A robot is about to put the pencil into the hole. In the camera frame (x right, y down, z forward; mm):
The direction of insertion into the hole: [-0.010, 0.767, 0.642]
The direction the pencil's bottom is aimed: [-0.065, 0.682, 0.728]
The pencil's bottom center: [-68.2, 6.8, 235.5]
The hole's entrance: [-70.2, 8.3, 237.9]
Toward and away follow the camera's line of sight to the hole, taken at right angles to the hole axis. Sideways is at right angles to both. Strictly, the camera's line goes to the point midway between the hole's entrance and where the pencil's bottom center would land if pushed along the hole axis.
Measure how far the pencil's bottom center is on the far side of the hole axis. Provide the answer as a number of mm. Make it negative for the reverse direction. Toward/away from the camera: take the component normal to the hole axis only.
-2
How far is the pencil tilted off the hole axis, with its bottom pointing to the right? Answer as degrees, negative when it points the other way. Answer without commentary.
-1
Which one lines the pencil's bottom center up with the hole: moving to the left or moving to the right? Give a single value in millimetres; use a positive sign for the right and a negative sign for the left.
-2
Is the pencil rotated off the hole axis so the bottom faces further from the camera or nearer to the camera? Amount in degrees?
Further, 8 degrees
